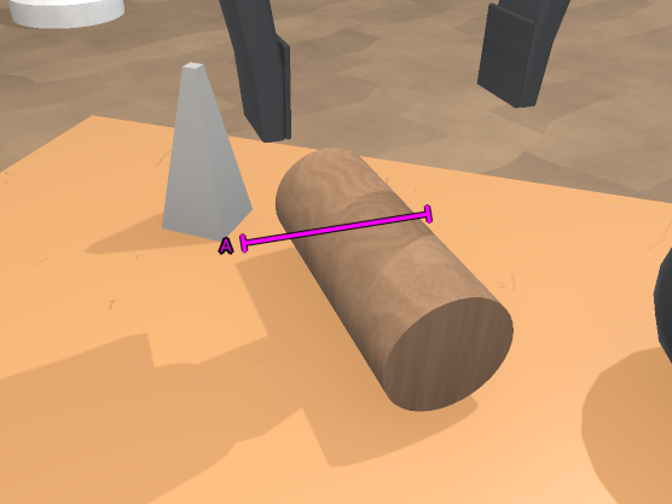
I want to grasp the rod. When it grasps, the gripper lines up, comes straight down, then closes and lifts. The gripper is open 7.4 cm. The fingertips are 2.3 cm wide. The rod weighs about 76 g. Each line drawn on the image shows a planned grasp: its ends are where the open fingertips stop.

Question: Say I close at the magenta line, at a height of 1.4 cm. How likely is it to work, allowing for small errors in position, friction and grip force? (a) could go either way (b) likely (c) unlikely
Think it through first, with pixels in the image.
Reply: Open fingertips: [243, 243] and [428, 213]
Way in: clear.
The fingers overlap it by 2.7 cm from their tips.
Width at the pads: 4.1 cm
Once gripped, the pads press on it head-on.
Weight: about 76 g
Center of mass: [376, 263], 3.4 cm horizontally from the middle of where it's gripped
The pads can hold that.
Answer: b
